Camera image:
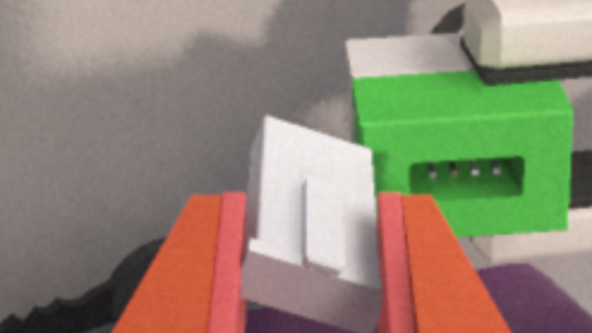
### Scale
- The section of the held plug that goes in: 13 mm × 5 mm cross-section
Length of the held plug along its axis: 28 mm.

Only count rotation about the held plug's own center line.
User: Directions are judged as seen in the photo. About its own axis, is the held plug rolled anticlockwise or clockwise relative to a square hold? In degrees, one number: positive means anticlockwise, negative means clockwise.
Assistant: -21
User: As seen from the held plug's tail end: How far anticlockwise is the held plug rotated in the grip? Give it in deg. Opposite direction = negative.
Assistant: -21
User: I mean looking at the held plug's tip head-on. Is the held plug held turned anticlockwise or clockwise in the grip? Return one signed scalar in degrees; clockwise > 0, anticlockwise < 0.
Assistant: -21
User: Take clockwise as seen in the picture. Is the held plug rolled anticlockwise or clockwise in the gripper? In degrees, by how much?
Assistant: 21° clockwise
